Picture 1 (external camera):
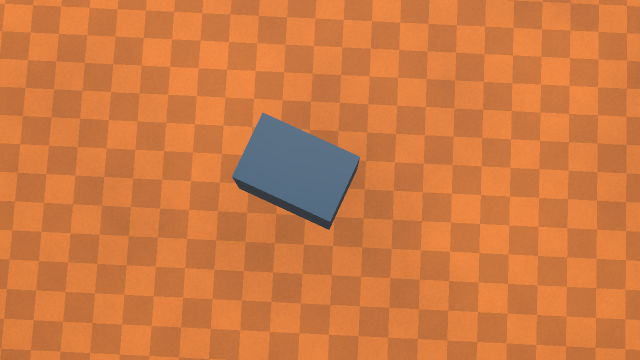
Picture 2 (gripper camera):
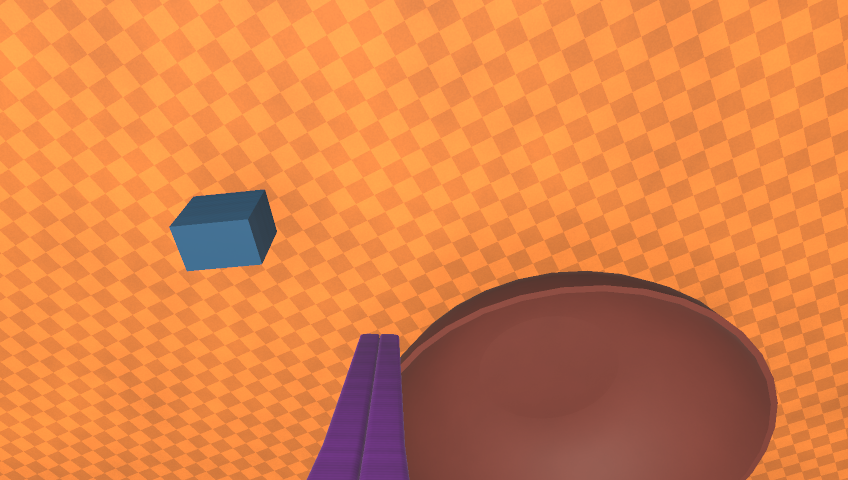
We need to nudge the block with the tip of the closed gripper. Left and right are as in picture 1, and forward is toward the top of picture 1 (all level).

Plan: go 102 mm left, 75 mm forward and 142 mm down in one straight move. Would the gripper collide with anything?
Yes.
